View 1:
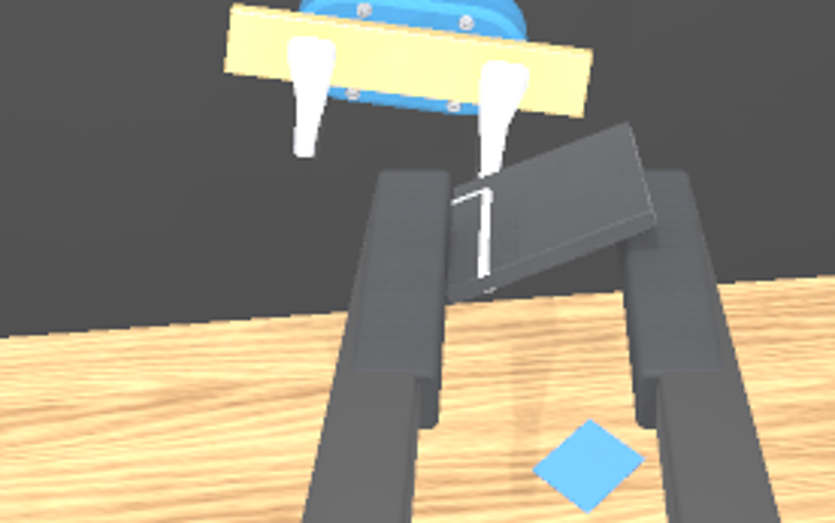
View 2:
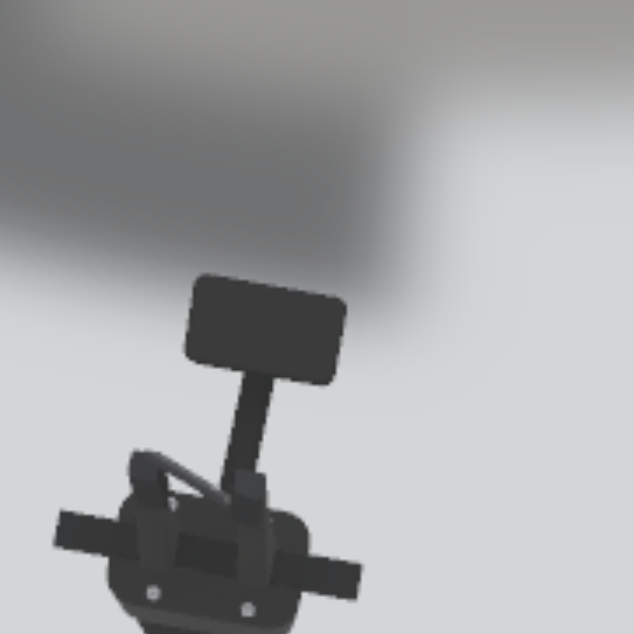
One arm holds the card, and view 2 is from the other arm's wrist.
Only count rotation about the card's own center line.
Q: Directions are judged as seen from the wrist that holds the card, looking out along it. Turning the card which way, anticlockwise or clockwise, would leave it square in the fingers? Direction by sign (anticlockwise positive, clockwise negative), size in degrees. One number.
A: -21
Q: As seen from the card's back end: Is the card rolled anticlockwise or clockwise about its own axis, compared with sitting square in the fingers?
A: Anticlockwise
